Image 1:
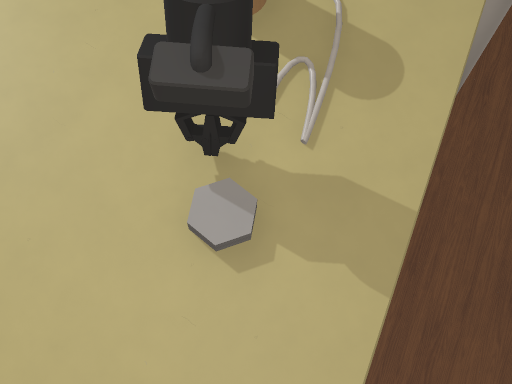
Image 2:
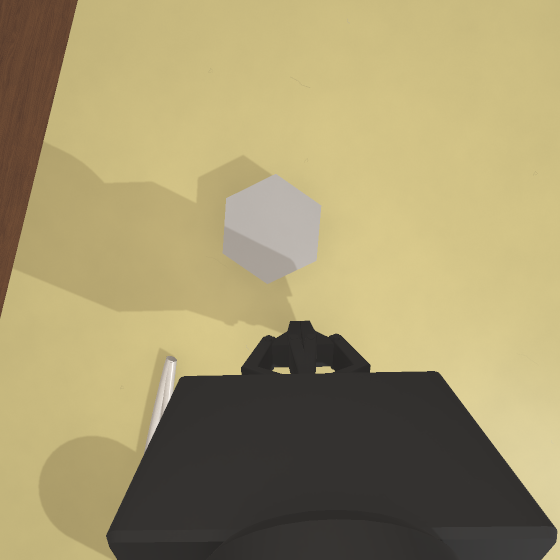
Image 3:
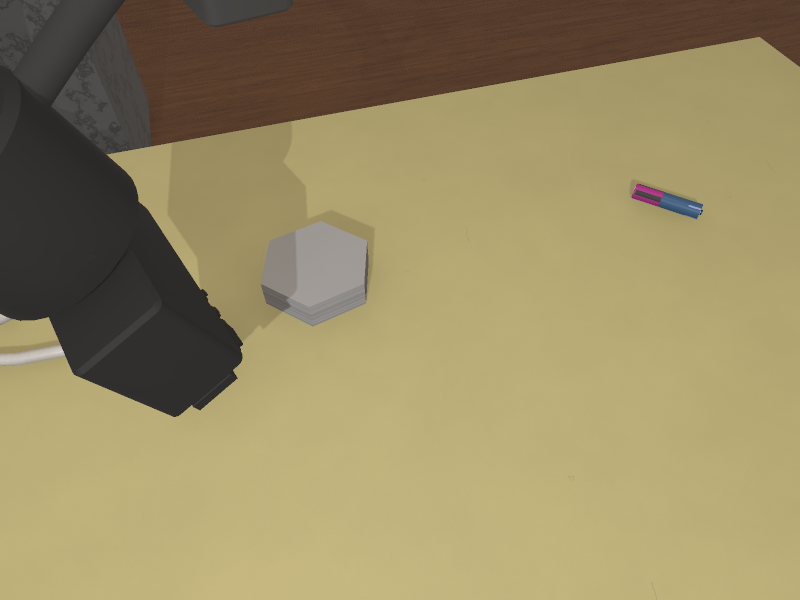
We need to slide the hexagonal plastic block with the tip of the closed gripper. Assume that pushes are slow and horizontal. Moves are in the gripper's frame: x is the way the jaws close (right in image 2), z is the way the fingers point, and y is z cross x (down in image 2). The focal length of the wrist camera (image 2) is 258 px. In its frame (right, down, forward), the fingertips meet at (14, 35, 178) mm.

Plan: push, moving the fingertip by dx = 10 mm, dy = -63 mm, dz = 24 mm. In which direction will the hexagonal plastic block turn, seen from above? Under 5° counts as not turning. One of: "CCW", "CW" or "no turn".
CCW

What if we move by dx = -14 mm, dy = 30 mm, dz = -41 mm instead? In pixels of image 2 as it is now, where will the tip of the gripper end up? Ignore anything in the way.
(281, 415)

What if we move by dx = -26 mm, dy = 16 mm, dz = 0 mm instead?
(263, 351)

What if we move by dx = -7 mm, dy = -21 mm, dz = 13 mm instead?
(288, 296)

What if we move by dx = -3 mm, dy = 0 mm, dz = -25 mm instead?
(297, 356)

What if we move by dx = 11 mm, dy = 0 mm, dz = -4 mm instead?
(316, 334)

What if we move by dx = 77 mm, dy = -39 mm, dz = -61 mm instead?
(501, 337)
